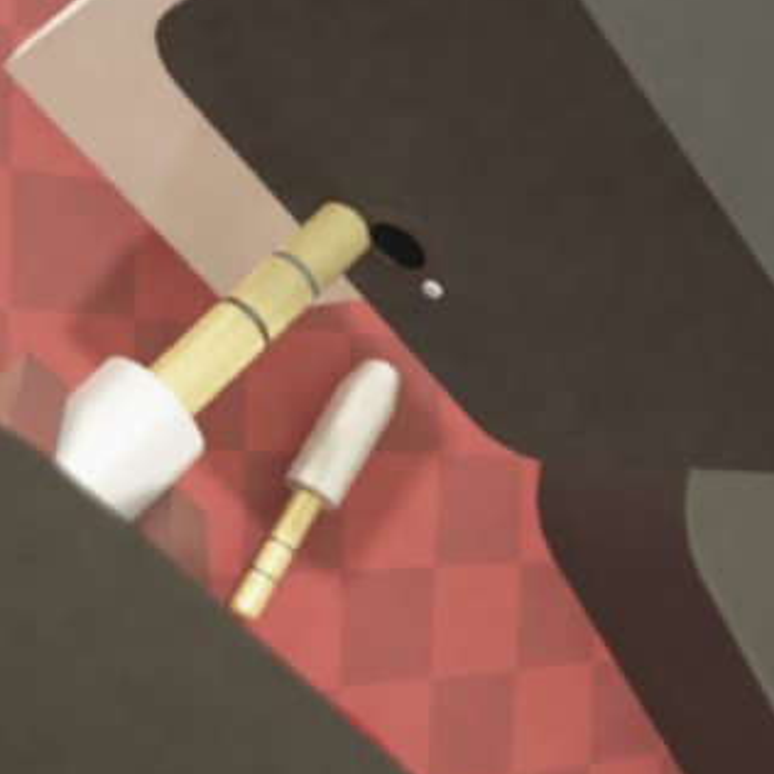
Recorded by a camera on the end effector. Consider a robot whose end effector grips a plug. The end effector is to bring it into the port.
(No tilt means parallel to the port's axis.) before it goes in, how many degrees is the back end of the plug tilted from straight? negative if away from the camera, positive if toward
+3°
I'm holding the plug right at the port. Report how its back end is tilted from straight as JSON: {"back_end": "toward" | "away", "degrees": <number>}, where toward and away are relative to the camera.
{"back_end": "toward", "degrees": 3}
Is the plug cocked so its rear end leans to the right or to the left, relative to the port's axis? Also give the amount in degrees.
8 degrees left
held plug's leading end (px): (350, 223)
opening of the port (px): (397, 246)
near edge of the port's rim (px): (408, 232)
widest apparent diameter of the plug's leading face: 42 px
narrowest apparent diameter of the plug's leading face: 23 px
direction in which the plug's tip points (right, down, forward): [0.68, -0.67, 0.30]
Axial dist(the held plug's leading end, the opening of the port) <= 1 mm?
yes
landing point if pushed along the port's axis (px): (352, 219)
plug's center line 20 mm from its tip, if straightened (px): (242, 365)
